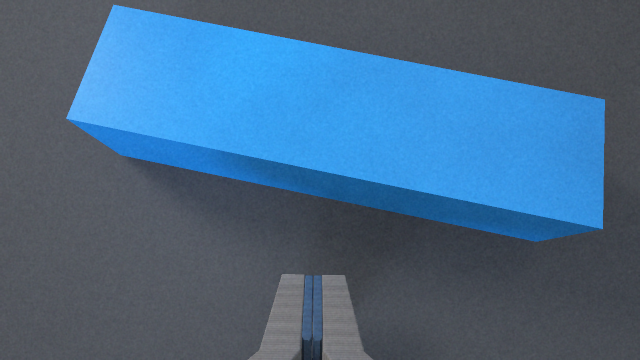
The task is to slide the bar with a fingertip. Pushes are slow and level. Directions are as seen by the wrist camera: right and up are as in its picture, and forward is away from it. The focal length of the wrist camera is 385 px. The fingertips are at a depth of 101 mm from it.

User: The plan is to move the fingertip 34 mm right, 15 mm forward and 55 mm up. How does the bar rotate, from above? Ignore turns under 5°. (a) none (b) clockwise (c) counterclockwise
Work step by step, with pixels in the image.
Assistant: The push goes from (312, 308) to (428, 109).
In the image, it goes mostly up.
The center of mass is at (337, 130). Projected to the push's height, it's at (336, 135).
The push's line passes right of the center of mass.
Pushing up, right of the center of mass, turns it counterclockwise.
Answer: c
